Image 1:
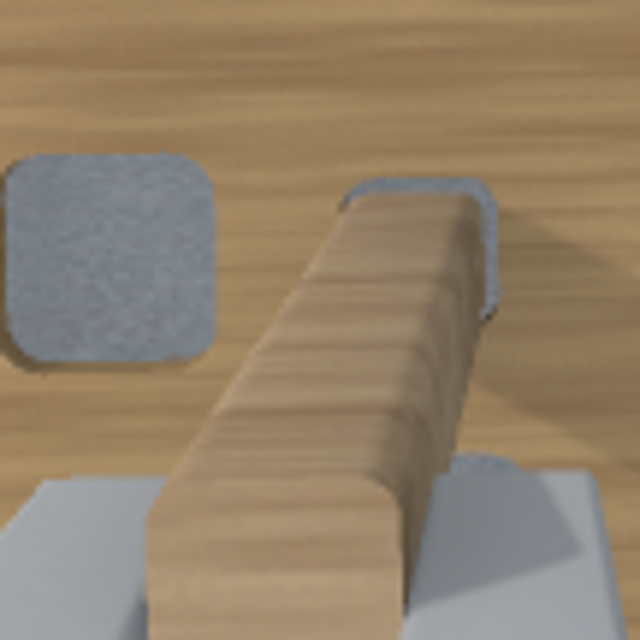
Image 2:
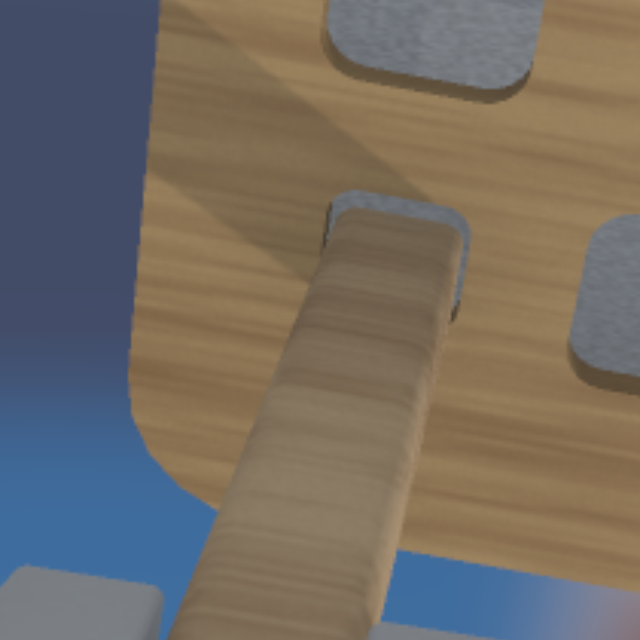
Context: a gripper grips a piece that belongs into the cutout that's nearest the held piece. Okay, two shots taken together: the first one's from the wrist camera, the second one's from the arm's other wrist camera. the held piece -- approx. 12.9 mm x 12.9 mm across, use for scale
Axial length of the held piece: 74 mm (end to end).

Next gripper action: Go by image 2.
It's lined up and straight, so guide it straight in.
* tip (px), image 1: (415, 261)
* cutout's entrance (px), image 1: (420, 255)
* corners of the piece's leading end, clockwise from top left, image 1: (343, 194), (483, 190), (486, 328), (346, 332)
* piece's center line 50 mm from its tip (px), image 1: (340, 444)
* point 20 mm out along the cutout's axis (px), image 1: (397, 311)
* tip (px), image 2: (393, 271)
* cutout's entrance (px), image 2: (393, 262)
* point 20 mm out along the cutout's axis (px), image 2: (359, 370)
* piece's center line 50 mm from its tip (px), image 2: (286, 614)
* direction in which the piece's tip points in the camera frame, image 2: [0.05, -0.37, 0.93]
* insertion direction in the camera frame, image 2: [0.05, -0.37, 0.93]
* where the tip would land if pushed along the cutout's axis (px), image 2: (396, 262)
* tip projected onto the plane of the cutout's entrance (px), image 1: (417, 256)
